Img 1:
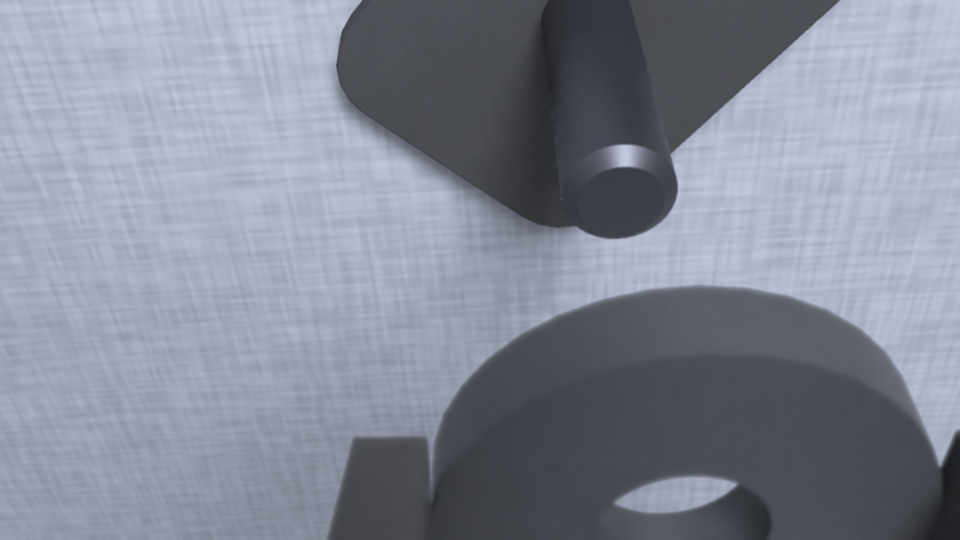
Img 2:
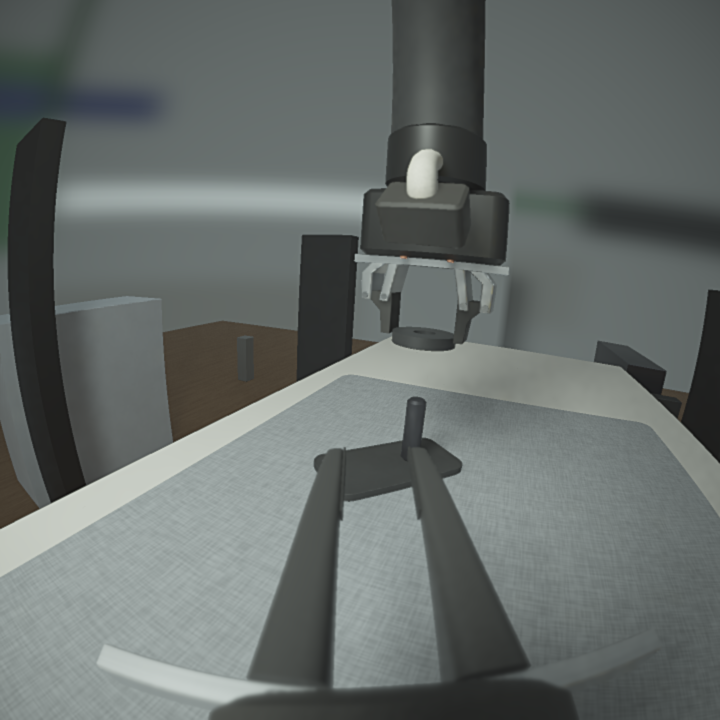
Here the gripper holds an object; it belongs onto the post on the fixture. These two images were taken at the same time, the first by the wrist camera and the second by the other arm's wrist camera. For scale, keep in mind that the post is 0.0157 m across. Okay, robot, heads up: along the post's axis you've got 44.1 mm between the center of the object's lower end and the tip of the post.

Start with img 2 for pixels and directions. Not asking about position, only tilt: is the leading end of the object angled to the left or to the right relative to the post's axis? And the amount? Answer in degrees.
0.0°
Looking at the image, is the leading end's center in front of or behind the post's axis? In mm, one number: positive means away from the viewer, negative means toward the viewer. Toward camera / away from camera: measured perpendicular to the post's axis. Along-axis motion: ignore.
0.1
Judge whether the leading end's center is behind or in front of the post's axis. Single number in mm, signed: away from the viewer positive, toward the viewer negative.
0.1
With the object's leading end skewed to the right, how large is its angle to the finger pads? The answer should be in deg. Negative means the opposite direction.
0.0
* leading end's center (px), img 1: (669, 461)
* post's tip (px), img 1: (621, 202)
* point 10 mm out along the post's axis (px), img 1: (630, 249)
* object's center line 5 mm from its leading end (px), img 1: (676, 501)
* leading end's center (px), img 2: (423, 343)
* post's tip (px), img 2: (417, 399)
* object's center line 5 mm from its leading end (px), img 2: (424, 337)
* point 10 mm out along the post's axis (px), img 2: (418, 387)
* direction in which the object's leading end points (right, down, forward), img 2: [-0.06, 0.97, 0.25]
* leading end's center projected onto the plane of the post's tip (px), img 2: (417, 399)
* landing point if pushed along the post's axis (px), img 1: (619, 203)
